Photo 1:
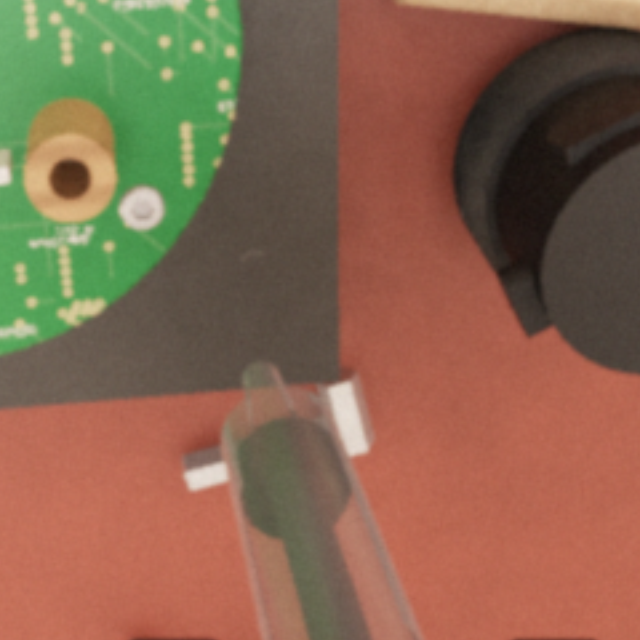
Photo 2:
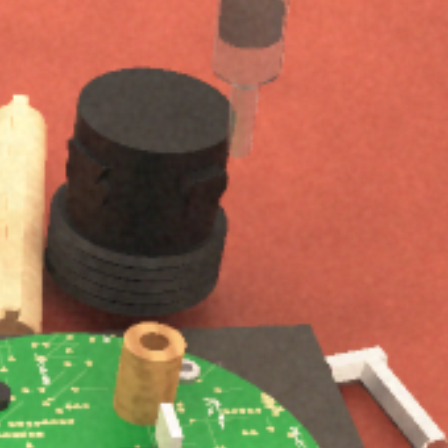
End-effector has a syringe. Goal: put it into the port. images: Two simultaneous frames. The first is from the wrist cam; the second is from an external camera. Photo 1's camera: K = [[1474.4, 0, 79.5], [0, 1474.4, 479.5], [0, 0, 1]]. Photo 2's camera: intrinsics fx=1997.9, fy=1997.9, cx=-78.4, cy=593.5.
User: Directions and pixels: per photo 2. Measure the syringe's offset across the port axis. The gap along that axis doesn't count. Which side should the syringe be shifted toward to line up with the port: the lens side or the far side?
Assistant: the lens side
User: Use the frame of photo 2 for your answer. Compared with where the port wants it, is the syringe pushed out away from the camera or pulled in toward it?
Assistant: Pushed out
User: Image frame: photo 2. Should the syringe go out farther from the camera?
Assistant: No
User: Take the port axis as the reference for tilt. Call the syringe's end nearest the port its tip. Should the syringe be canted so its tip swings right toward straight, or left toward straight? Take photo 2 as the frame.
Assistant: Left
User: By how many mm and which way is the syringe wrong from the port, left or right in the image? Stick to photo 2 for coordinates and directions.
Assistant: 9.4 mm right
